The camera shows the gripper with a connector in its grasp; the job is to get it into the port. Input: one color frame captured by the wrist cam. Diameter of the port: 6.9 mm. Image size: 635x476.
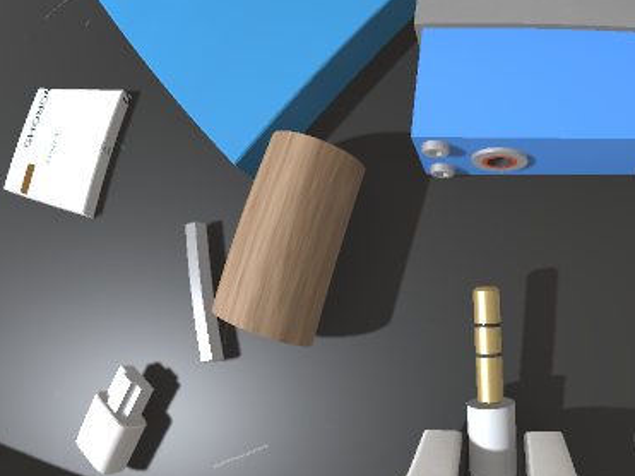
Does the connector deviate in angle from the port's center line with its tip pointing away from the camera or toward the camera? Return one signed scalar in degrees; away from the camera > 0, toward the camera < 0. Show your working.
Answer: If it were straight, the connector would be seen about 85° from end-on
It's seen about 92° from end-on
Its rear end leans 92 - 85 = 7° away from the camera, so its tip points toward the camera
So: -7

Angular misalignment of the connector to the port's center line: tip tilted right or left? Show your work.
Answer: Tip at (486, 286)
30 mm back along its center line: (490, 402)
If it were straight, that would be at (483, 406)
The difference has a component of 6.6 px right
At about 4.14 px/mm, that's 6.6 / 4.14 = 1.6 mm
Its rear end leans asin(1.6 / 30) = 3° that way, so its tip points left
So: left

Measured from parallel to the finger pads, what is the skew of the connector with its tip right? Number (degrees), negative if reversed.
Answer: -3

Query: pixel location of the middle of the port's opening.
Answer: (499, 162)

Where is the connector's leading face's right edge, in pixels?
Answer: (495, 286)

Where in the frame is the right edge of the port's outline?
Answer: (512, 162)

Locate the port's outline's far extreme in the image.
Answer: (499, 166)

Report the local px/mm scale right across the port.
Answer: 3.7

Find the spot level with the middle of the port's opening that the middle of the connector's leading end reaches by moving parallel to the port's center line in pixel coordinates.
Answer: (488, 161)

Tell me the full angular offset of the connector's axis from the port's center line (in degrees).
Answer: 8°
